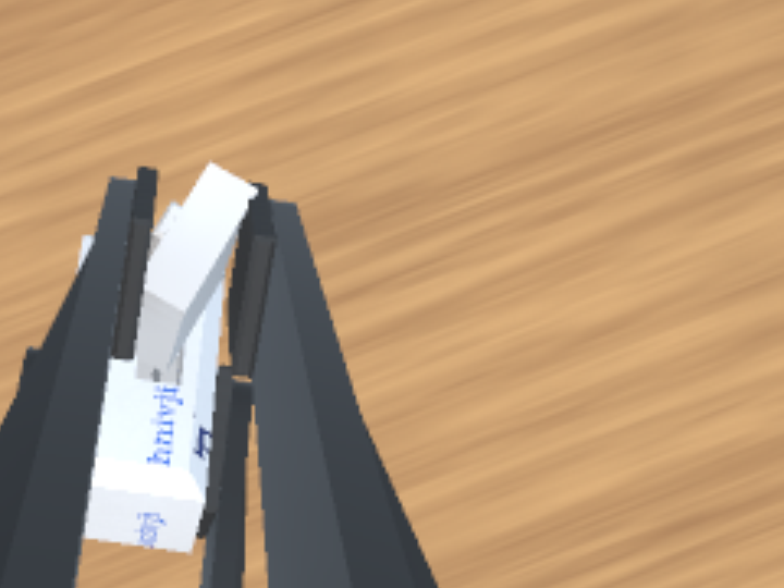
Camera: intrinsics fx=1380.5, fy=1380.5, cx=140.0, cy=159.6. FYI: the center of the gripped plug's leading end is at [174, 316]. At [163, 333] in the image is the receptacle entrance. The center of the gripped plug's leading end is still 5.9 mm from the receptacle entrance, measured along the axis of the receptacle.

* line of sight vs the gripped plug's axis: 16 degrees
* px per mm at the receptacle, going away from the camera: 7.1
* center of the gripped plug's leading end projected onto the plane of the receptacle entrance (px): [169, 343]
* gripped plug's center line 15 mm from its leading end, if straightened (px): [190, 239]
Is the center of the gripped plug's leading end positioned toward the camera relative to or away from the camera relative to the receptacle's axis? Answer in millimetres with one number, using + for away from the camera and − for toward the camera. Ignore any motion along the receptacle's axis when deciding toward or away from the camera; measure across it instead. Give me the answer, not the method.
-1.2
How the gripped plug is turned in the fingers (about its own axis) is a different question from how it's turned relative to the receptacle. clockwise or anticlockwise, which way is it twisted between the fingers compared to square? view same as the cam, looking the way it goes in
clockwise
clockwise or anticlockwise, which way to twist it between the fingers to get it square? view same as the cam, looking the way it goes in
anticlockwise
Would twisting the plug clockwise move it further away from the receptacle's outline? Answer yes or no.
Yes
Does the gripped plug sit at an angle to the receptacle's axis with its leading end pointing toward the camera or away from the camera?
away
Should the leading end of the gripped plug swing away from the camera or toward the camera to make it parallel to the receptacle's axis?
toward
